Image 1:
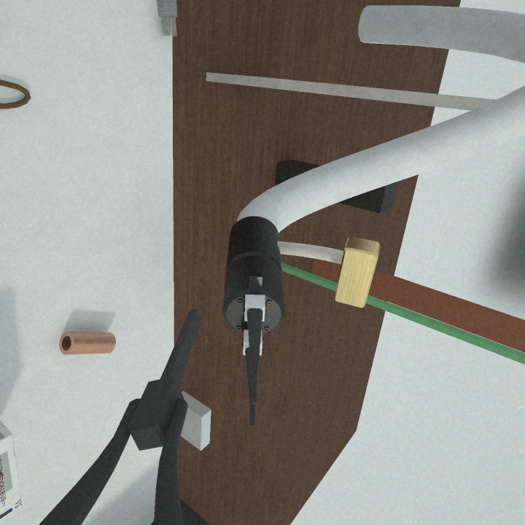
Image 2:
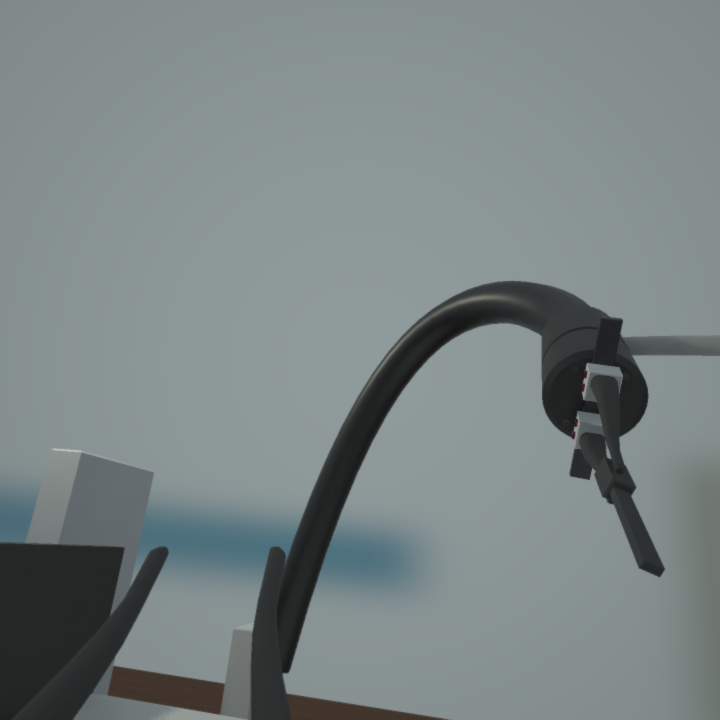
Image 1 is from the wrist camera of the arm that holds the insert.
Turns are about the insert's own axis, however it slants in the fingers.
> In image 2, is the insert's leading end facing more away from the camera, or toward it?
Toward

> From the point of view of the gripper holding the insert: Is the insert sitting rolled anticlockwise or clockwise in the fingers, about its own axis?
Anticlockwise

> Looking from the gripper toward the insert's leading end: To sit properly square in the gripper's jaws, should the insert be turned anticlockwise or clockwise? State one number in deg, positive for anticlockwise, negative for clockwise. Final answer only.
-15.6
